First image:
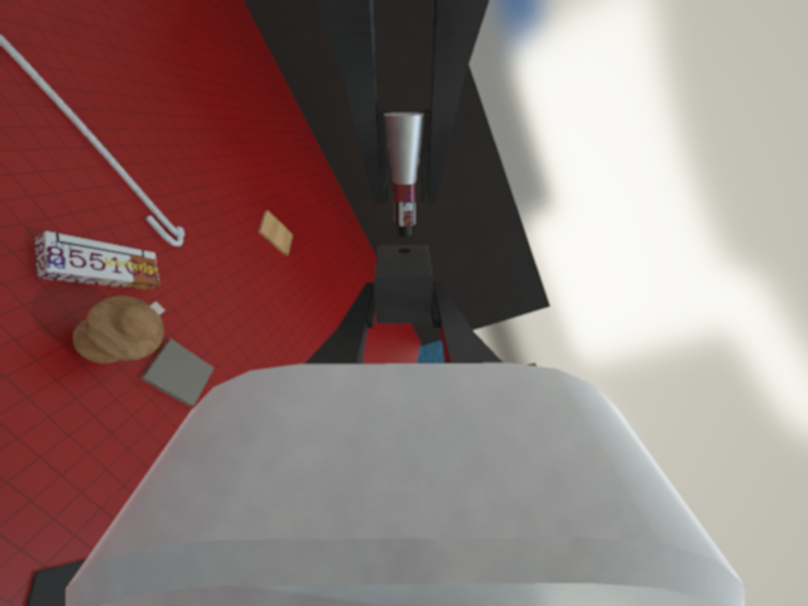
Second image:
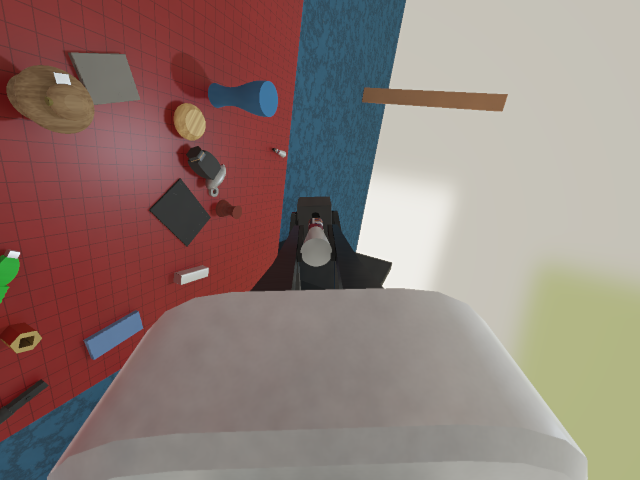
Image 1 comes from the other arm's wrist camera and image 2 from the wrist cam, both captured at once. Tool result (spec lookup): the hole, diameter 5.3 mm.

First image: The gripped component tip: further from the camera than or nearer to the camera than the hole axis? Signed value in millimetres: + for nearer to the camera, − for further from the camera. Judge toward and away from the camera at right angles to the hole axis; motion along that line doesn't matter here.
0.0

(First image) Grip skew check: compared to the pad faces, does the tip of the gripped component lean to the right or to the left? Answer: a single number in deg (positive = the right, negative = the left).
0
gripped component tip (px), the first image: (404, 234)
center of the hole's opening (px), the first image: (404, 250)
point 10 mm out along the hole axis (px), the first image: (404, 227)
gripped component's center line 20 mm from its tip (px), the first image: (404, 183)
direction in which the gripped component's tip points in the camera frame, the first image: [0.00, 0.84, 0.55]
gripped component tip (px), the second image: (315, 220)
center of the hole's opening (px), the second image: (315, 216)
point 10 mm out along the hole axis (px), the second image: (315, 222)
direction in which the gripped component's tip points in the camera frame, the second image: [-0.02, -0.41, 0.91]
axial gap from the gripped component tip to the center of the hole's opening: 7.1 mm
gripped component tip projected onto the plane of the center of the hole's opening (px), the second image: (315, 216)
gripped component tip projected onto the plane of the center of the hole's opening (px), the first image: (404, 250)
